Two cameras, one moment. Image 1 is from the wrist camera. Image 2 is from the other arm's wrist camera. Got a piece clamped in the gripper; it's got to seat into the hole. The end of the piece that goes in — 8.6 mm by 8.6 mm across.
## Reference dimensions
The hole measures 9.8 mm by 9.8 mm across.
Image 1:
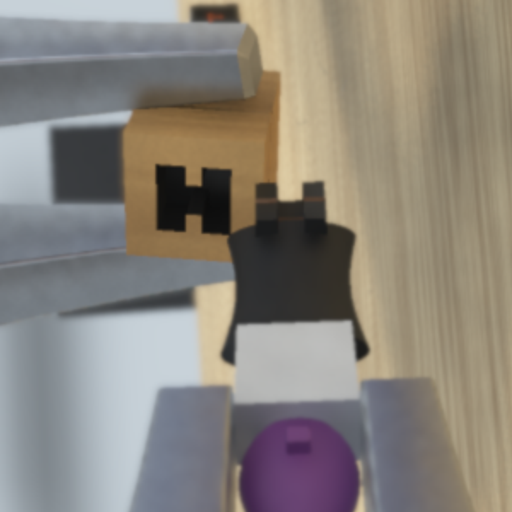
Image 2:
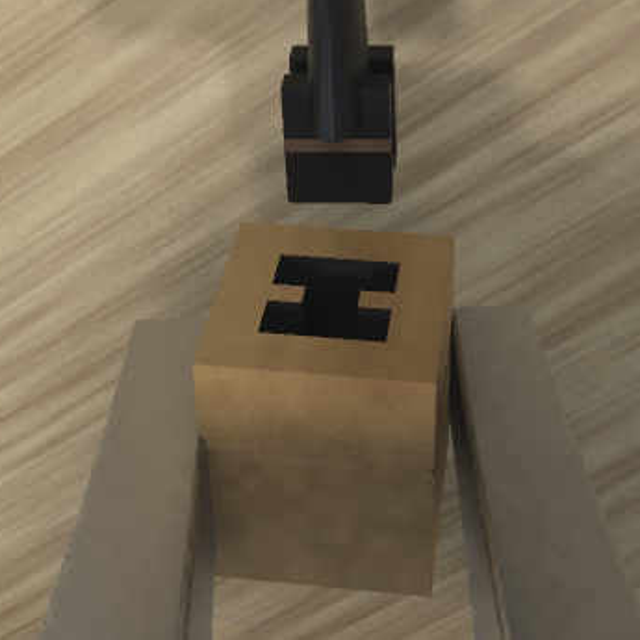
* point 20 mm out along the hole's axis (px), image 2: (324, 75)
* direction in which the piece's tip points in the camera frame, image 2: [0.03, 0.89, 0.45]
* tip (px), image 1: (290, 210)
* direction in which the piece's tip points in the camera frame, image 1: [-0.05, -0.46, 0.88]

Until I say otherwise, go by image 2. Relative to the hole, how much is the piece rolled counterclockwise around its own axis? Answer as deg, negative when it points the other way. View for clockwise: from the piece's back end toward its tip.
4

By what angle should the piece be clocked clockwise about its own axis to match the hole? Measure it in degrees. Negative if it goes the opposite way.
4
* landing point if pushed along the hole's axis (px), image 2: (344, 202)
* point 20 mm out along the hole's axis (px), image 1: (168, 281)
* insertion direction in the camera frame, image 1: [0.05, -0.49, 0.87]

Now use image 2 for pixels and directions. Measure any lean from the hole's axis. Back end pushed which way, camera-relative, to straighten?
Toward the camera.
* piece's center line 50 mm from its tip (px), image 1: (298, 453)

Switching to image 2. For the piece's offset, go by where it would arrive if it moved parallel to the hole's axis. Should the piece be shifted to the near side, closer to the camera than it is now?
Yes

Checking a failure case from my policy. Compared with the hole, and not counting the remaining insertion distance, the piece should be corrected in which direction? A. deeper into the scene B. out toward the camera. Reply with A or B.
B
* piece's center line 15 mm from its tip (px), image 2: (336, 15)
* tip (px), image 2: (344, 179)
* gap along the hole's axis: 2.4 mm

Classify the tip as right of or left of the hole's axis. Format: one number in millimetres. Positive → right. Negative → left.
1.3

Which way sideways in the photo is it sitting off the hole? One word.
right
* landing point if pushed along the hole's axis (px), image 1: (292, 202)

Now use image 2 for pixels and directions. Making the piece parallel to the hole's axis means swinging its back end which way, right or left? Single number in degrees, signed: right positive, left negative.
1
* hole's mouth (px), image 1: (193, 200)
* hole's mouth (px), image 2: (331, 296)
